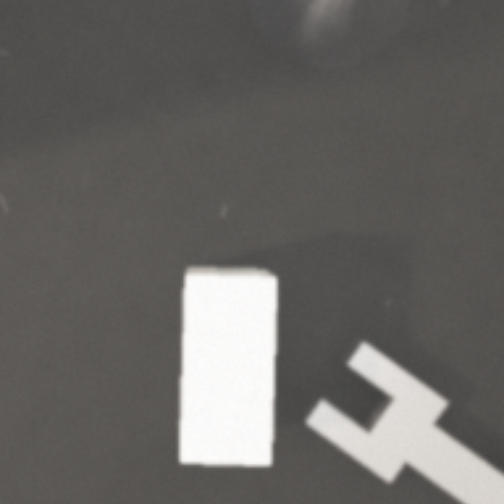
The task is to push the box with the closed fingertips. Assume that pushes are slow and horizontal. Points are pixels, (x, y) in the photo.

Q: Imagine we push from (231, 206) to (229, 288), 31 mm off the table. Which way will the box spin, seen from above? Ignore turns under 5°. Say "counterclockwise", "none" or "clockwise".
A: none

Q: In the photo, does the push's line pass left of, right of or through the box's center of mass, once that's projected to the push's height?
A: Through it

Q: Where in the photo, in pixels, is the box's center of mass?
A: (226, 358)

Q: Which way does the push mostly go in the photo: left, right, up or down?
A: down
